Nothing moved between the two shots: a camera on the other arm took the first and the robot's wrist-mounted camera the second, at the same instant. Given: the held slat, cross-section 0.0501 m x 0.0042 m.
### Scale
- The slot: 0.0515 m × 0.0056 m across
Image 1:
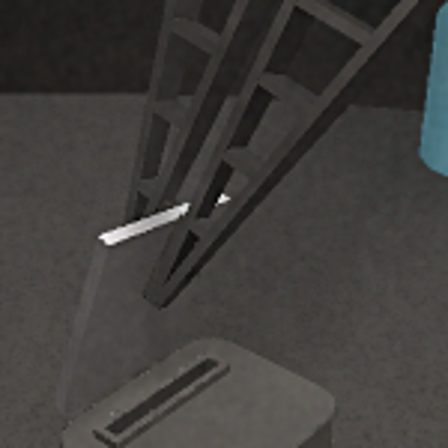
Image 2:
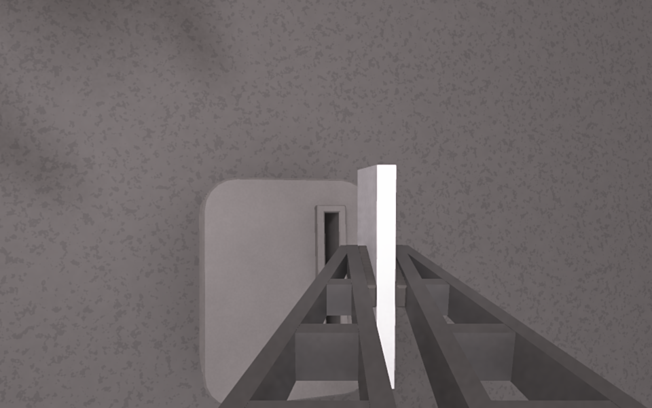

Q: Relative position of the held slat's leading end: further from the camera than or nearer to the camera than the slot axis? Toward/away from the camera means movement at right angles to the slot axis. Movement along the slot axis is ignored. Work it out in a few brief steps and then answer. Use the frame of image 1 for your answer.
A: Image 1: leading end at [114, 377], slot at [164, 393]
Image 2: leading end at [363, 240], slot at [333, 281]
Let g be the gap along the axis, d the offset away from image 1's camera, and s the offset to the right in image 1
s ≈ -16.4 mm
In image 1 it looks 5.5 mm out along the axis: 0.79 g + 0.62 d + 0.02 s = 5.5
In image 2 it looks 5.9 mm out along the axis: 0.32 g + 0.86 d - 0.4 s = 5.9
Solving: g = 11.3 mm, d = -5.0 mm
Answer: Nearer

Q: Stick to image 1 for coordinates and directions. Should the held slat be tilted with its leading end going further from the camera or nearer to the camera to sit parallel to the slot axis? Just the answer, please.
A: Nearer

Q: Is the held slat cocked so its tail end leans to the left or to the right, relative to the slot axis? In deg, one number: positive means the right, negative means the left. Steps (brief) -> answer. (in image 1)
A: Leading end at [114, 377]
50 mm back along its center line: [154, 257]
If it were straight, that would be at [105, 241]
The difference has a component of 48.7 px to the right
At about 3.48 px/mm, that's 48.7 / 3.48 = 14.0 mm
Its tail end leans asin(14.0 / 50) = 16° that way, so its leading end points to the left
Answer: 16
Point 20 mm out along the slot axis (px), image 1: [163, 344]
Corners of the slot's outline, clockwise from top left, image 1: [104, 427], [208, 356], [220, 362], [116, 434]
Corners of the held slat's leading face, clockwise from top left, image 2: [357, 170], [369, 170], [368, 310], [357, 310]
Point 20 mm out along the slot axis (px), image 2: [351, 287]
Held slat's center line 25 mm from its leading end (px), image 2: [369, 251]
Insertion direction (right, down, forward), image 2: [-0.29, 0.06, 0.96]
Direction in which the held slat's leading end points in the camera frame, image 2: [0.00, -0.05, 1.00]
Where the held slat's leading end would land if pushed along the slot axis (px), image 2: [352, 240]
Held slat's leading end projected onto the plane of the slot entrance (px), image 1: [116, 405]

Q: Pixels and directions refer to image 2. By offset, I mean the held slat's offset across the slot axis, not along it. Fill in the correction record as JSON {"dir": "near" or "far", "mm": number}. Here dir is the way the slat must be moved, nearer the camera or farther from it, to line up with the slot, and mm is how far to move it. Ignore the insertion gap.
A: {"dir": "near", "mm": 4.8}
